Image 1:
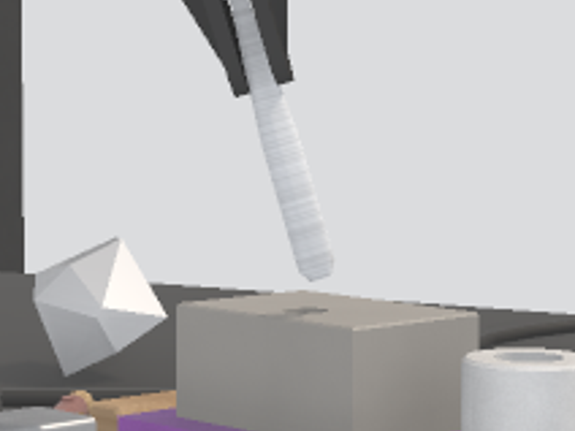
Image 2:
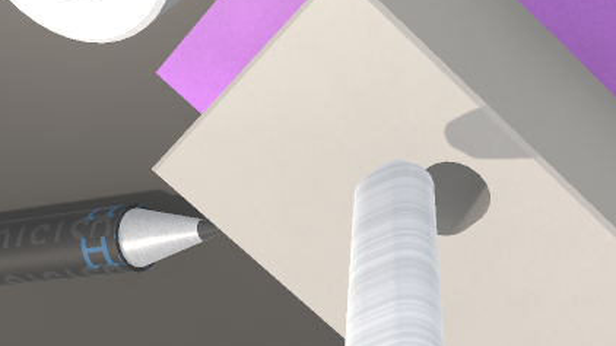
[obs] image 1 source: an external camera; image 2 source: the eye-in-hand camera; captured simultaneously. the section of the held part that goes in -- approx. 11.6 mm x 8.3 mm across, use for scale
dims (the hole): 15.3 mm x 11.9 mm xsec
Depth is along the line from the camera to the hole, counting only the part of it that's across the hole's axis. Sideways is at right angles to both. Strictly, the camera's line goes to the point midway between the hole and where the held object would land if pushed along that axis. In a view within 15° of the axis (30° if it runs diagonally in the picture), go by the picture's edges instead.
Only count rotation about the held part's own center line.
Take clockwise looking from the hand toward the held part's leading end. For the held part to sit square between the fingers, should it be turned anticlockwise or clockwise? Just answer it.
Clockwise
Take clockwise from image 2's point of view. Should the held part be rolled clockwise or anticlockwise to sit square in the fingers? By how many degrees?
Clockwise, 28°
